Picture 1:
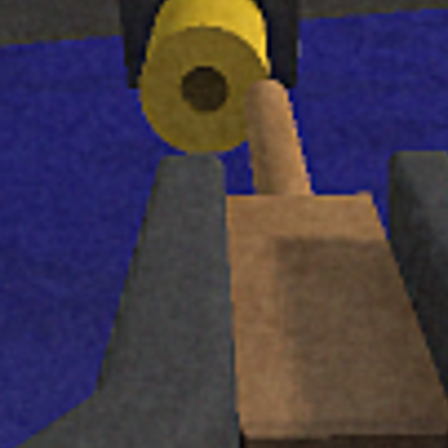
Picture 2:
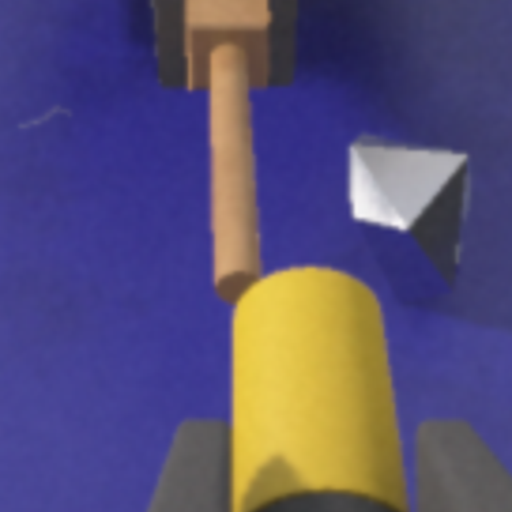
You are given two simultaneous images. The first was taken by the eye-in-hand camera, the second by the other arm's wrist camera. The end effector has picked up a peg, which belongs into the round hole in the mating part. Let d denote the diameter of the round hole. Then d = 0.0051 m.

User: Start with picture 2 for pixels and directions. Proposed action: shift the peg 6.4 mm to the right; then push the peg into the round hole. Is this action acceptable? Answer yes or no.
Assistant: Yes. It's already straight, so go ahead.
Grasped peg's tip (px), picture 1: (266,101)
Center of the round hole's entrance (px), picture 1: (204,90)
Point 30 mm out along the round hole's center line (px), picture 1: (193,202)
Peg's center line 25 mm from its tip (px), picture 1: (283,193)
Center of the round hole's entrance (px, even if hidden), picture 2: (307,320)
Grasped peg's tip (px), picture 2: (238,288)
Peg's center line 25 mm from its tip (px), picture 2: (231,126)
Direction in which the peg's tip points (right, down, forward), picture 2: [0.03, 0.57, -0.82]
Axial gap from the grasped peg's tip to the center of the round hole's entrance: 4.1 mm
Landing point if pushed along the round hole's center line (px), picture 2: (238,320)
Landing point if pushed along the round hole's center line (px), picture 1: (265,89)
